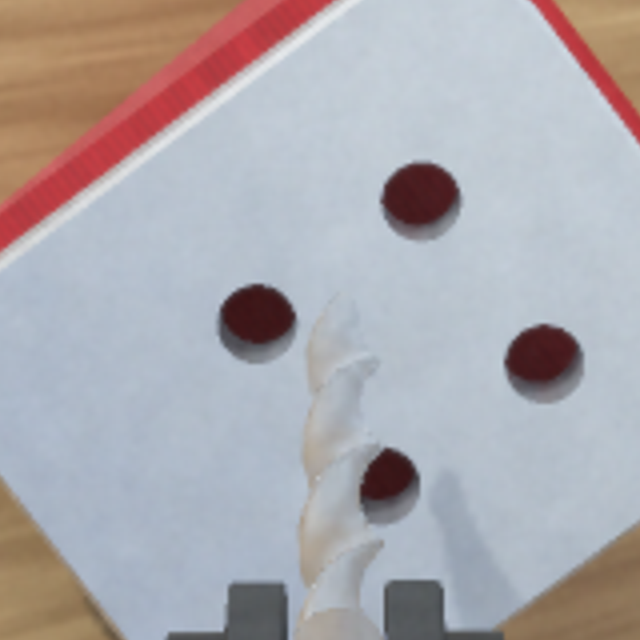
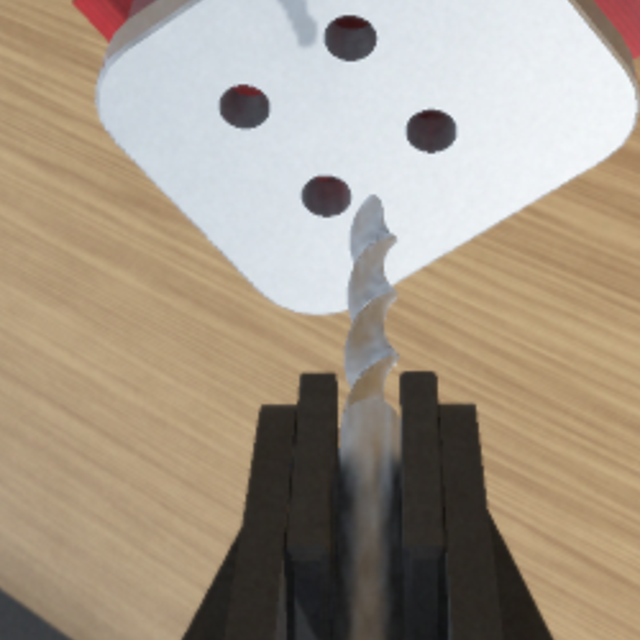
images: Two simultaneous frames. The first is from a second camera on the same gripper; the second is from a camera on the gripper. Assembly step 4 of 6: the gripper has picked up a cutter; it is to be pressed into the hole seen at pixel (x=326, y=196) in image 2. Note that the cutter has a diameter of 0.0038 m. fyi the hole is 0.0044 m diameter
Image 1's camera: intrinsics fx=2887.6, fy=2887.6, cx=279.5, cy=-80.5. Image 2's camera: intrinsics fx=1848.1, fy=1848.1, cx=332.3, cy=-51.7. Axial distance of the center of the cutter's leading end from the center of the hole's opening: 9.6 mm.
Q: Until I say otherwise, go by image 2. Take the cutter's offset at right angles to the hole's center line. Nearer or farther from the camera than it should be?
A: nearer
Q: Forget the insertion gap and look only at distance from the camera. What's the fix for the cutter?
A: Move it away from the camera.
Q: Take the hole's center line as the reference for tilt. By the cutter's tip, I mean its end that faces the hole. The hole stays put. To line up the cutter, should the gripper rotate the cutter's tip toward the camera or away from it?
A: Rotate the tip 12° toward the camera.
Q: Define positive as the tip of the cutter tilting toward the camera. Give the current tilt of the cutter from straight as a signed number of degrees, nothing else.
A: -12
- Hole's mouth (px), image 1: [421, 201]
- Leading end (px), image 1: [343, 325]
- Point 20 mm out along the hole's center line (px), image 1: [436, 268]
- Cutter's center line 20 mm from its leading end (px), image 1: [341, 504]
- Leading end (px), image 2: [373, 215]
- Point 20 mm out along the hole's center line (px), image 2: [314, 346]
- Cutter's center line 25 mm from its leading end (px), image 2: [371, 365]
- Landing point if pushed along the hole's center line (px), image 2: [376, 149]
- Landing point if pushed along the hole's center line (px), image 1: [342, 289]
